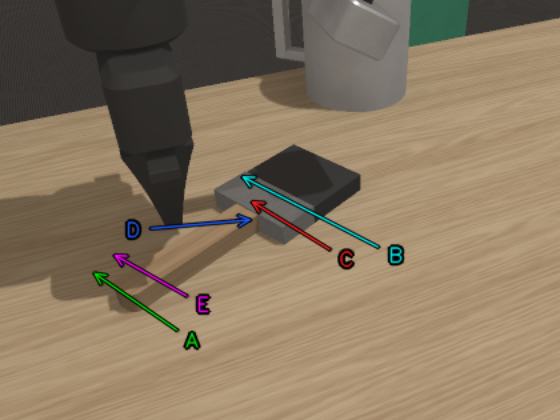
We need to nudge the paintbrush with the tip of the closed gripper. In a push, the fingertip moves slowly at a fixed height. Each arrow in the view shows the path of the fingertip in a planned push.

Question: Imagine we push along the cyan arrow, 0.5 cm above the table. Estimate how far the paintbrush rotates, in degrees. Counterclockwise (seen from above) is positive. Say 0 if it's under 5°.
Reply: 43
